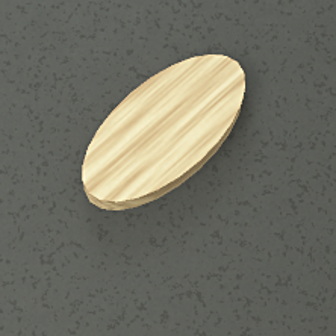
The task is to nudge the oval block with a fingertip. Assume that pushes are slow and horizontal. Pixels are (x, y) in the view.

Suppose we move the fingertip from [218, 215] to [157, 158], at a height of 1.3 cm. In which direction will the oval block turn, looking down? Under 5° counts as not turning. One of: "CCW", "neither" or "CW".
CW
